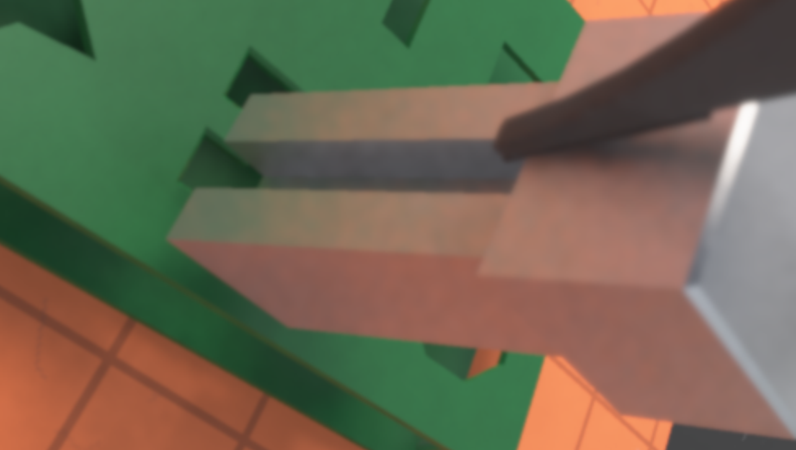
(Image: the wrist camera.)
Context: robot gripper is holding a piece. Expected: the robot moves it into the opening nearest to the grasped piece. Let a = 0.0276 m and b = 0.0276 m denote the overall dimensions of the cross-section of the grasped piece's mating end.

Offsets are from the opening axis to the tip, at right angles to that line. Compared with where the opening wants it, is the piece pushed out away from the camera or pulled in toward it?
Pulled in

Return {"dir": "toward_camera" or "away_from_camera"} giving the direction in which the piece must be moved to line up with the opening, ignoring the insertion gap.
{"dir": "away_from_camera"}

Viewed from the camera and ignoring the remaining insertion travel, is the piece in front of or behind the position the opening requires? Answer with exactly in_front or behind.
in_front

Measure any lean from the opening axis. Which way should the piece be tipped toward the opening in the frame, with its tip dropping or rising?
dropping

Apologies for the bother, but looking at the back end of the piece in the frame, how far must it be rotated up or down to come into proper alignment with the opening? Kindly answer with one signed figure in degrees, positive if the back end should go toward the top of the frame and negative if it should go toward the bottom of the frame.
+10°

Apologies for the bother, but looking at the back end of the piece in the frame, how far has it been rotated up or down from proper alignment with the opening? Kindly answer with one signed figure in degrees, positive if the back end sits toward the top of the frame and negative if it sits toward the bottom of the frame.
-10°

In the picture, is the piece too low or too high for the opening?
It's too low in the picture.

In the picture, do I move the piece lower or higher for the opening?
Move it higher in the picture.

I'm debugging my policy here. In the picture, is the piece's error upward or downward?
Downward

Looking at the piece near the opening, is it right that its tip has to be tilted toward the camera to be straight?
No

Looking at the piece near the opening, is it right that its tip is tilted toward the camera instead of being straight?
Yes

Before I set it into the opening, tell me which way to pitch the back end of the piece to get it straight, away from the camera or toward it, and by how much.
Toward the camera by 2°
